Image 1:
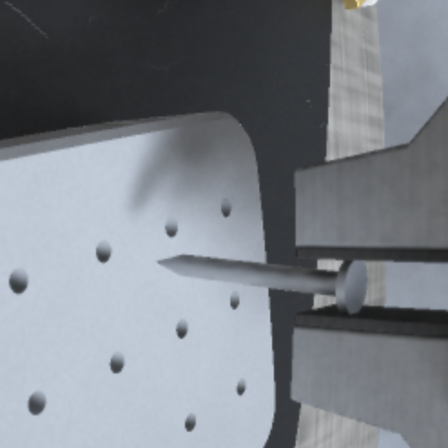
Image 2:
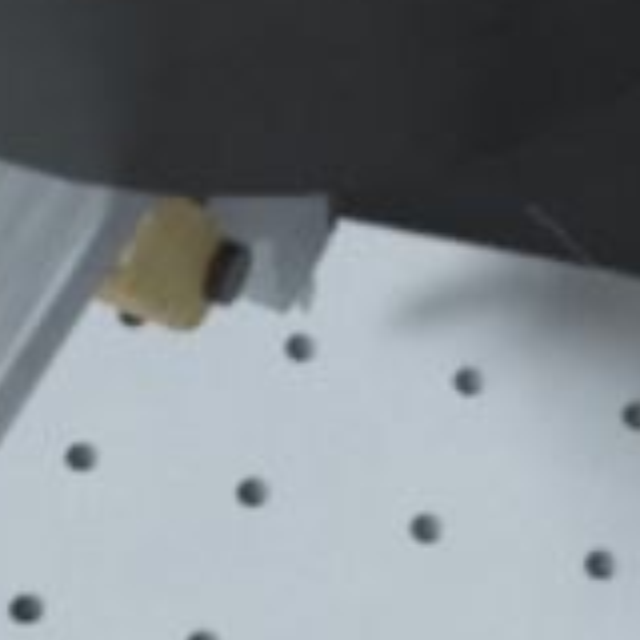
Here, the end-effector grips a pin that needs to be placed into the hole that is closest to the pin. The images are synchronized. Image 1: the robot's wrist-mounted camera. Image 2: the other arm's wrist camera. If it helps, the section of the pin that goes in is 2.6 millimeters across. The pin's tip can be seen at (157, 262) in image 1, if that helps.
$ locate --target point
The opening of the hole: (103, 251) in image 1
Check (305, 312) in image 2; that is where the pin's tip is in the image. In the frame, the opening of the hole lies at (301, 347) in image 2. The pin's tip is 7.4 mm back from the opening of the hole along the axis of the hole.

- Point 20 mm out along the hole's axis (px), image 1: (242, 256)
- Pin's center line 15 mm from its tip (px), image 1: (264, 275)
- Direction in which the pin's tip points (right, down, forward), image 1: [-0.67, -0.06, 0.74]
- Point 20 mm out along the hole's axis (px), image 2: (290, 207)
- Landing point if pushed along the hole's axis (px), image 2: (309, 362)
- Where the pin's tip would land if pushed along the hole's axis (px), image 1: (110, 259)

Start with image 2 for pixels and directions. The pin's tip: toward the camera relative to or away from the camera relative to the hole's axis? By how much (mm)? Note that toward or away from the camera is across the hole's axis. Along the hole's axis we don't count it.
Toward, 1.6 mm

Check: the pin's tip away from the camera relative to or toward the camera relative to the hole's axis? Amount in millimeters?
Toward, 1.6 mm

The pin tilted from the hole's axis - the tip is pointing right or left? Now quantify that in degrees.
Unclear from this view: probably between 6° left and 21° right. A closer look or another angle would help.

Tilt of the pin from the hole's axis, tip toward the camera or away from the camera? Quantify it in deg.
Away, 1°

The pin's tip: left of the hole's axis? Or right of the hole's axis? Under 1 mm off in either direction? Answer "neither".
neither
